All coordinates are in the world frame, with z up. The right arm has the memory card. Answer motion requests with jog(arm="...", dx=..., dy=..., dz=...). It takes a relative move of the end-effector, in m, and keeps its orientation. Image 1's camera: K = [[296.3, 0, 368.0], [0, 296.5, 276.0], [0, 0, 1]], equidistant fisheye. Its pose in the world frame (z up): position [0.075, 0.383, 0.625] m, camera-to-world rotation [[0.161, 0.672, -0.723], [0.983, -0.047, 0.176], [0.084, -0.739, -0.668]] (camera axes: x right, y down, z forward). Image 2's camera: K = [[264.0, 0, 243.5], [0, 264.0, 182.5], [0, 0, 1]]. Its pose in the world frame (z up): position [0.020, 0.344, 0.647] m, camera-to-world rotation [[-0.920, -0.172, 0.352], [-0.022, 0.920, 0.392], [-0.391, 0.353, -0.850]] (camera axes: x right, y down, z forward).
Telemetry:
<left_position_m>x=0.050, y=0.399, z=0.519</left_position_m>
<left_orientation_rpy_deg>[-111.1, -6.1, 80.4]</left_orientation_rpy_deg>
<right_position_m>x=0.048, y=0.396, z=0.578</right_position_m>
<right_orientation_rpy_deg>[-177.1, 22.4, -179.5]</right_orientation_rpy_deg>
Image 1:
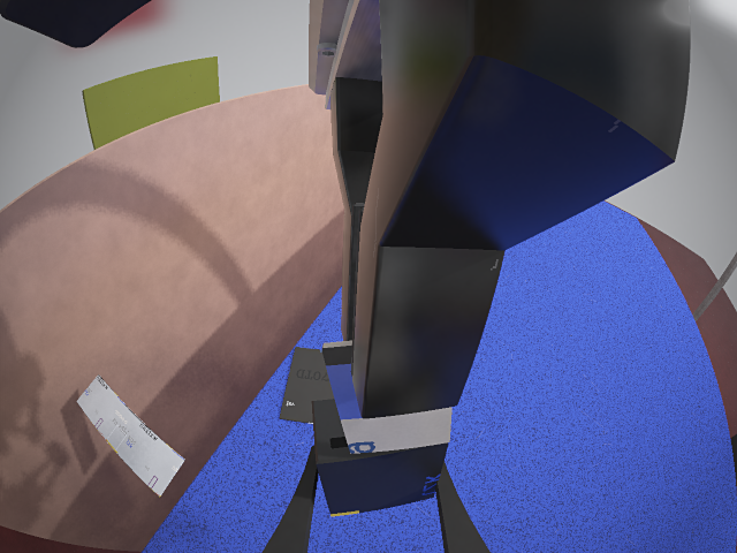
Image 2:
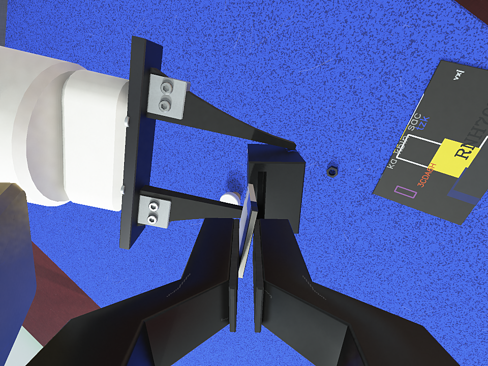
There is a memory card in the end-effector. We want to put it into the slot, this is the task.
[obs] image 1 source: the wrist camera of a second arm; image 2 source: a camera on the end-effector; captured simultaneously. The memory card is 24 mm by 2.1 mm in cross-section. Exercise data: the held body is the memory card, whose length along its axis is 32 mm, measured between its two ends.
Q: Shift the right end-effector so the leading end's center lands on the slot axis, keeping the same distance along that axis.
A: jog(arm="right", dx=-0.007, dy=-0.004, dz=-0.003)

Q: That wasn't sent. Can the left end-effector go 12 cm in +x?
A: jog(arm="left", dx=0.120, dy=0.000, dz=0.000)

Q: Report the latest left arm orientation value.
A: [-111.1, -6.1, 80.4]
